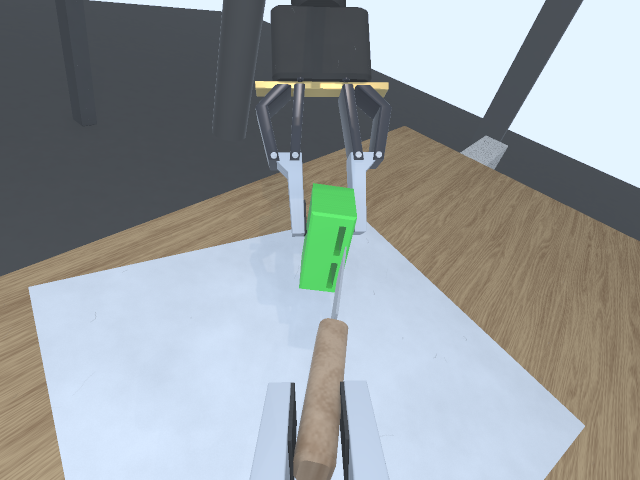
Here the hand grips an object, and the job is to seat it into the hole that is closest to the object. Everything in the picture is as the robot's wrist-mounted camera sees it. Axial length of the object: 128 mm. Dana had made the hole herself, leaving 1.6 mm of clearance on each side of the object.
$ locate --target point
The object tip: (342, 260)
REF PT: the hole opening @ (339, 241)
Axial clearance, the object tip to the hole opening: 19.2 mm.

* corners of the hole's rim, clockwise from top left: (339, 226), (346, 227), (339, 256), (333, 255)
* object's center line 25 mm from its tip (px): (338, 284)
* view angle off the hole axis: 37.5°
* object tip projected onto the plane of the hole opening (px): (341, 241)
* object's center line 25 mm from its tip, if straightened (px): (343, 289)

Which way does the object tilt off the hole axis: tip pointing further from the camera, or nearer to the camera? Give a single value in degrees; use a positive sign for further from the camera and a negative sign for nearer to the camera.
7.6

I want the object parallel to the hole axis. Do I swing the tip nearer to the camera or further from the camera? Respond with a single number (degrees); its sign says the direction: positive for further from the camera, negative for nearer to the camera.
-7.6

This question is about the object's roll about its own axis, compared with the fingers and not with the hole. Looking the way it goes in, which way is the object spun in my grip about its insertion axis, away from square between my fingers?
Clockwise

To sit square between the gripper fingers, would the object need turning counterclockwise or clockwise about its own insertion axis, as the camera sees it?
Counterclockwise

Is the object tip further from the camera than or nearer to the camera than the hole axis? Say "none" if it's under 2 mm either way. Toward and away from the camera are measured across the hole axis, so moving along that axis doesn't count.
none

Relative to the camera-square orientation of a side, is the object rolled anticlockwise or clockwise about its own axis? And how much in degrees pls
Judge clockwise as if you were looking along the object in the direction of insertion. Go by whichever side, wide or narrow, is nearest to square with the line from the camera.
5.6° clockwise

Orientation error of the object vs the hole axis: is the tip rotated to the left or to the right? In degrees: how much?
6.0° right
